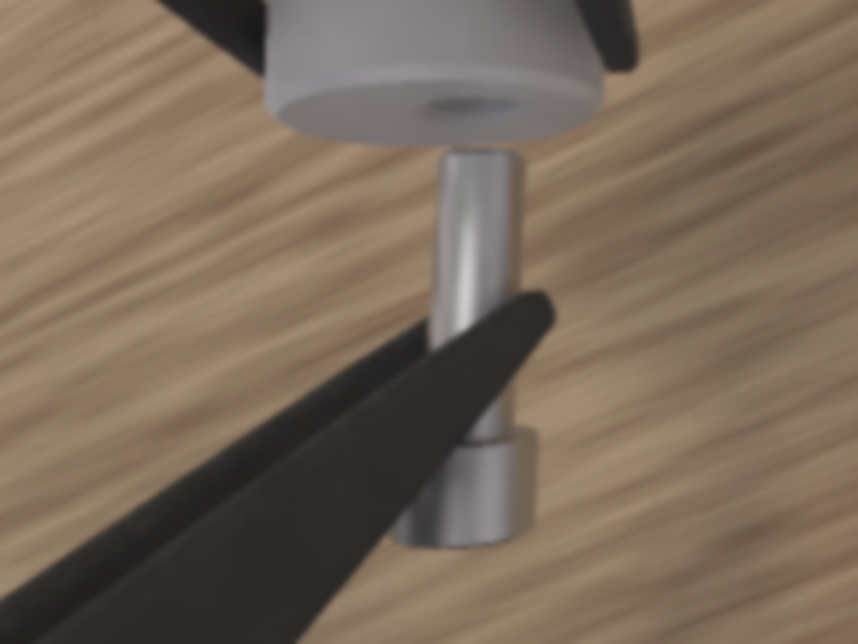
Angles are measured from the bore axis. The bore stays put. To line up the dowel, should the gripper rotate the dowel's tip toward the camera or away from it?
Rotate the tip 5° away from the camera.
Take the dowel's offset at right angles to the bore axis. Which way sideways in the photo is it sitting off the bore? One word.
right
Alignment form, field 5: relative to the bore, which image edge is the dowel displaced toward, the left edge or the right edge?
Right edge
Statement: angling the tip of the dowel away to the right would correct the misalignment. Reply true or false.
false
